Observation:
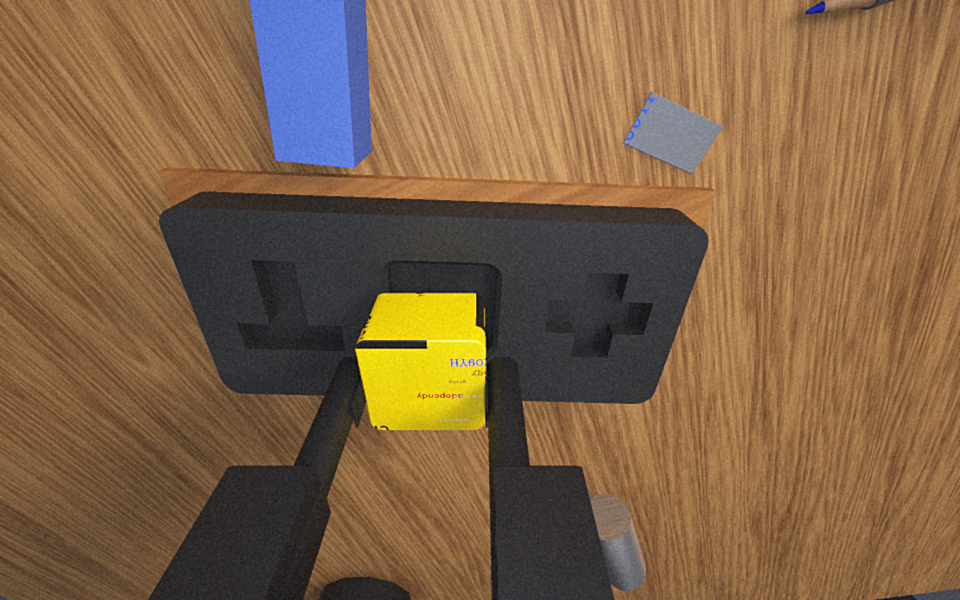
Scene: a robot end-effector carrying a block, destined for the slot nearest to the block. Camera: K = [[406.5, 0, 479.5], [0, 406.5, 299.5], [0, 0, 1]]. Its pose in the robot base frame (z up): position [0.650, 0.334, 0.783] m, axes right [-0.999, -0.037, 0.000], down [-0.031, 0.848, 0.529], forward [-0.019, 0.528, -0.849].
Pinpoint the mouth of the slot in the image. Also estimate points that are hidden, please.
[442, 313]
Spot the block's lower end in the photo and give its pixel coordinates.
[432, 337]
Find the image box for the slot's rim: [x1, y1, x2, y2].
[385, 264, 497, 355]
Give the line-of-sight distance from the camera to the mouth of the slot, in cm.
16.0 cm
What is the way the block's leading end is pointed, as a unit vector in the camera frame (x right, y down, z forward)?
[0.00, -0.53, 0.85]
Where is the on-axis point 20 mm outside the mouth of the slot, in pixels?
[438, 344]
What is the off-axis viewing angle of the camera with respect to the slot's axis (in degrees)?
34
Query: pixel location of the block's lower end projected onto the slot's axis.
[440, 328]
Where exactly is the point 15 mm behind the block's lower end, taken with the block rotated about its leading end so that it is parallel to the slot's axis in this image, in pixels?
[428, 363]
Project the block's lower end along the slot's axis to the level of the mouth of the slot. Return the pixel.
[435, 321]
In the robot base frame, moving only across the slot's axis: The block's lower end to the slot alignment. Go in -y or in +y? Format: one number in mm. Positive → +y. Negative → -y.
-4.0
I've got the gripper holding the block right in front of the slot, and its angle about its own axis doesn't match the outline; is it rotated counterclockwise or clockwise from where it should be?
It's rotated 2° counterclockwise from where it should be.
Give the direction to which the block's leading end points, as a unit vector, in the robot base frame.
[0.00, 0.00, -1.00]
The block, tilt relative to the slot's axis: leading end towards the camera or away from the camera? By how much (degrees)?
0°
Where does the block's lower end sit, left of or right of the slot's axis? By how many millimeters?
2.4 mm left
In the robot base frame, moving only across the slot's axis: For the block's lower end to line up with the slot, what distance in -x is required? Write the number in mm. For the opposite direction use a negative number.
3.0
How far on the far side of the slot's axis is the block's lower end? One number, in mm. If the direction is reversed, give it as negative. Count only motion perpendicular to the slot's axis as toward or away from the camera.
4.4
